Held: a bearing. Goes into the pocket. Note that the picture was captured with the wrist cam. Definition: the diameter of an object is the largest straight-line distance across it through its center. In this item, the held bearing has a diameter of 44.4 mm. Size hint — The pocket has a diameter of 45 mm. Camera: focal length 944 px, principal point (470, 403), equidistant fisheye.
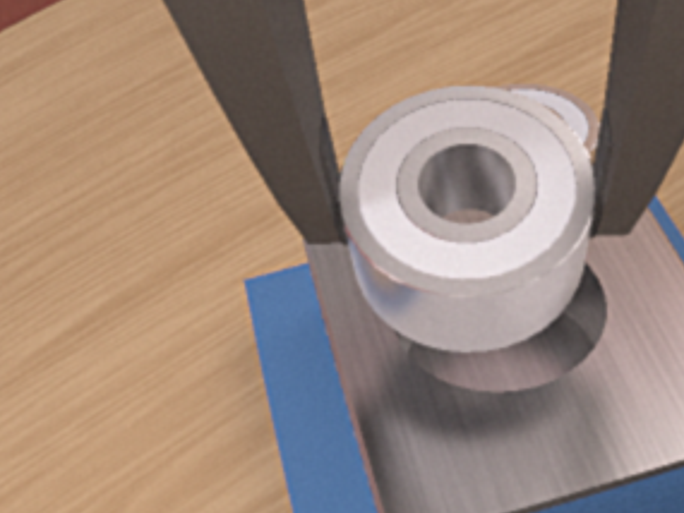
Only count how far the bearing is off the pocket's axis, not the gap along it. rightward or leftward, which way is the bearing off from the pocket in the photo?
leftward

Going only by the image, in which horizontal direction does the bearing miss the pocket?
Leftward

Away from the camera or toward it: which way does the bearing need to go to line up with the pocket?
away

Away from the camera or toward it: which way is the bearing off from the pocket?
toward

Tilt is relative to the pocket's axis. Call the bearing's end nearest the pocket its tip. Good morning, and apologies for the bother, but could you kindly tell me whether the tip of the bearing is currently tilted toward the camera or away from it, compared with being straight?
Away

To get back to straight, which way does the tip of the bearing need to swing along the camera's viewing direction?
Toward the camera
